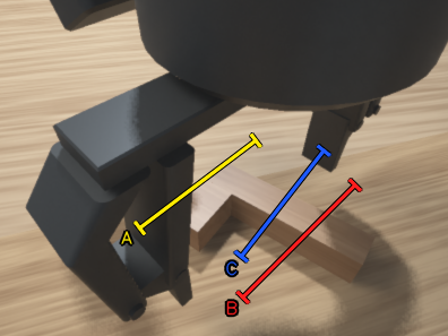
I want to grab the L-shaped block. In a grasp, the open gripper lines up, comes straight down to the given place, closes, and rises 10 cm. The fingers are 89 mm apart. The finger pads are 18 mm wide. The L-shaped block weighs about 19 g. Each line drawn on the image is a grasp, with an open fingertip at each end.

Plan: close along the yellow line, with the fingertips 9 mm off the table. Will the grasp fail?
Yes
